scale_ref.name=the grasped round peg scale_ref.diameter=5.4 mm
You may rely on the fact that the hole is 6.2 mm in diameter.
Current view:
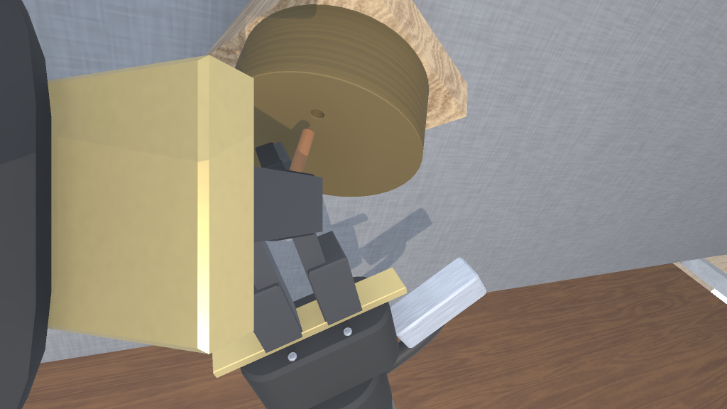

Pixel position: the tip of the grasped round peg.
x=309, y=131
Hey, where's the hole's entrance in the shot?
x=317, y=114
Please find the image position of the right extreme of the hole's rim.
x=323, y=116
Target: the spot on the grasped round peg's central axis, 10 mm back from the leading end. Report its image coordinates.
x=303, y=149
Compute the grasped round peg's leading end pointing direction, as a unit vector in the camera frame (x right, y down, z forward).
[0.20, -0.88, 0.44]
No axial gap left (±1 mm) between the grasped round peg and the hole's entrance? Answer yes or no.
no
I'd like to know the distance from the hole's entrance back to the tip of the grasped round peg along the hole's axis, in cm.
1.0
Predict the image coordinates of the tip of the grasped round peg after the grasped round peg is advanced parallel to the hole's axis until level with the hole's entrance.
x=313, y=113
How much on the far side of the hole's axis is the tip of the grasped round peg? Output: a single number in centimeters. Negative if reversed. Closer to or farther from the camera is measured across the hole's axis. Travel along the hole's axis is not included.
0.0
